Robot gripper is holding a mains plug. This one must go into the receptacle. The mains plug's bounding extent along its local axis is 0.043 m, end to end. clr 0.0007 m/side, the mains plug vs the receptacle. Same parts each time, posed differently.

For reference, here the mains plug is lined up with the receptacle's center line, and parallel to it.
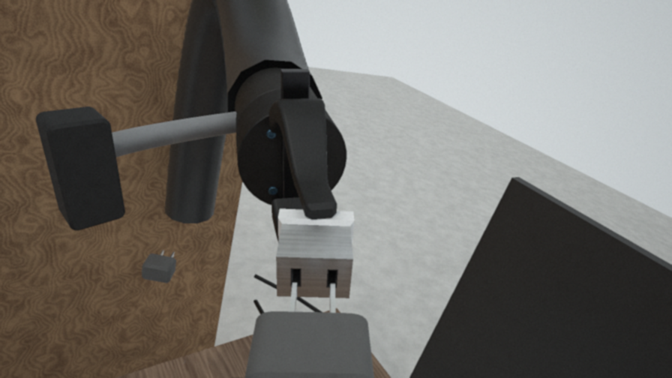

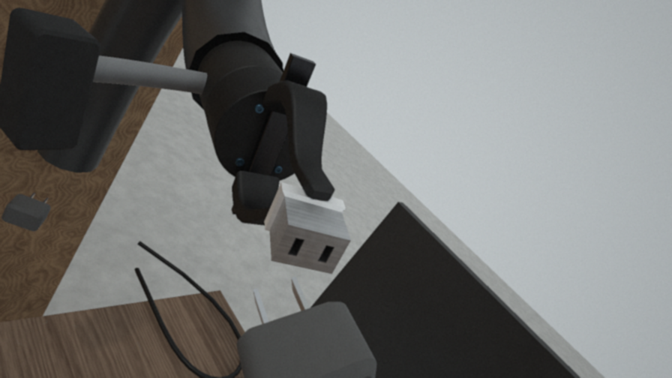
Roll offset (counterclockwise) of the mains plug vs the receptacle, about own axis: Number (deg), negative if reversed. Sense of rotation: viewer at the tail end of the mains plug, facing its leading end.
25
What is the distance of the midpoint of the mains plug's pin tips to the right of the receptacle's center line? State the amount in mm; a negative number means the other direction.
-14

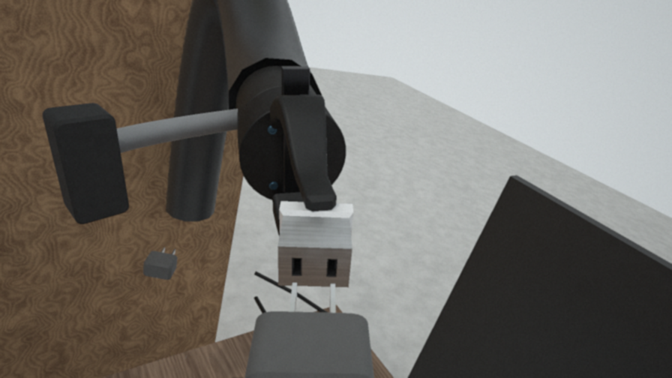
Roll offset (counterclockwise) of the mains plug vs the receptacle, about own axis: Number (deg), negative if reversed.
0
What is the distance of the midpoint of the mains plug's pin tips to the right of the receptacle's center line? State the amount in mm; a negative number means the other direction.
0

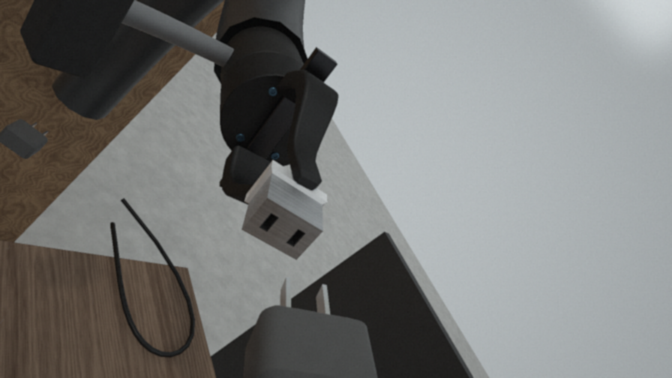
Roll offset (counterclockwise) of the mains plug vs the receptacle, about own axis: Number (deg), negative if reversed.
17
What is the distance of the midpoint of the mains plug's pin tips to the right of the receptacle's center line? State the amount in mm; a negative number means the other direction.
9

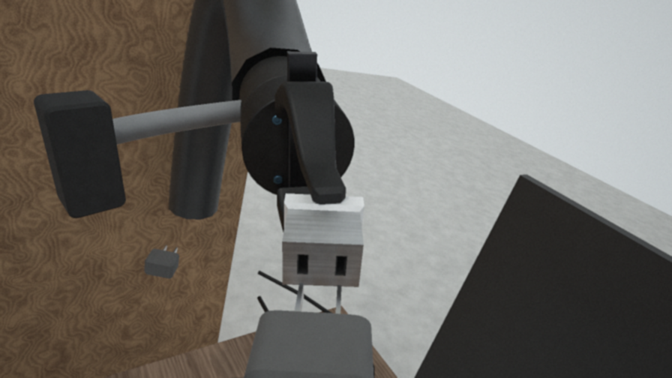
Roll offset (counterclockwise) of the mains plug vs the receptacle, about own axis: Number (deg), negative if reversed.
1
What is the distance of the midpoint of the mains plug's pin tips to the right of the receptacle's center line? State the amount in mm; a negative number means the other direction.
0

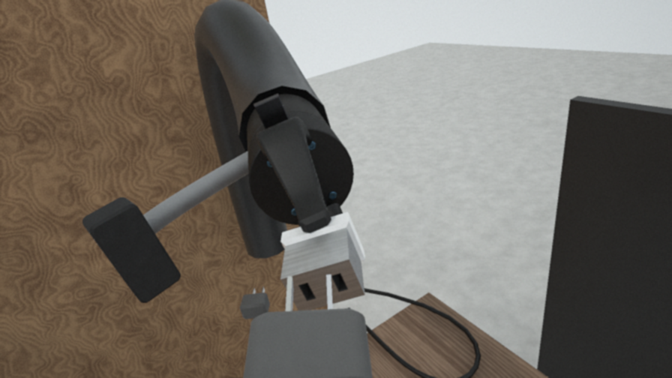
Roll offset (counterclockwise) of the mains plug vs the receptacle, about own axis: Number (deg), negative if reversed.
-19
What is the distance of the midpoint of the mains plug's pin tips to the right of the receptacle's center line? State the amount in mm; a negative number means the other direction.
-5

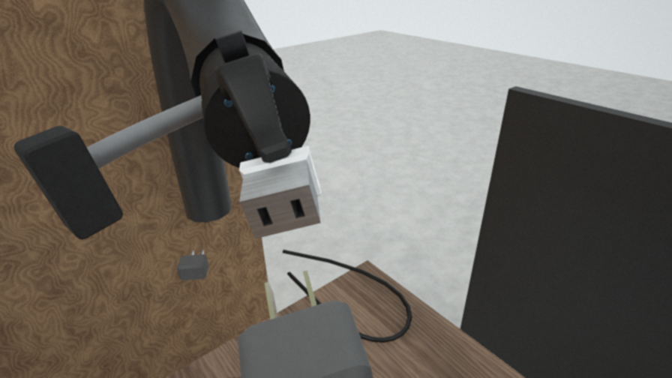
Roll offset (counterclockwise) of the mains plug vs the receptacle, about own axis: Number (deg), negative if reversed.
-3
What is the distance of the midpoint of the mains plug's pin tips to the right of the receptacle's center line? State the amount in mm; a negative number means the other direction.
2

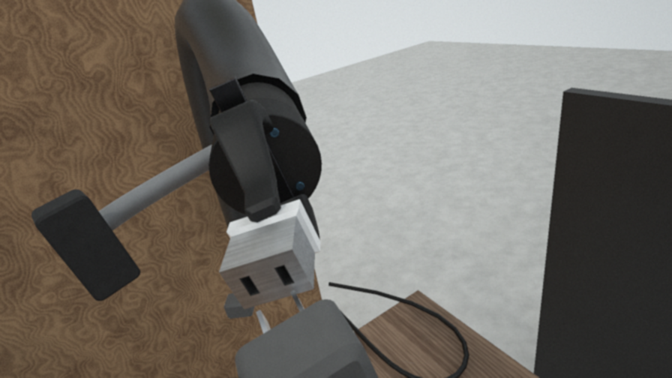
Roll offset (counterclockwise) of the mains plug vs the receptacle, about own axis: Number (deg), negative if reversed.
-1
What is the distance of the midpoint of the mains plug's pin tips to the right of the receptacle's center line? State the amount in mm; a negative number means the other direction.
5
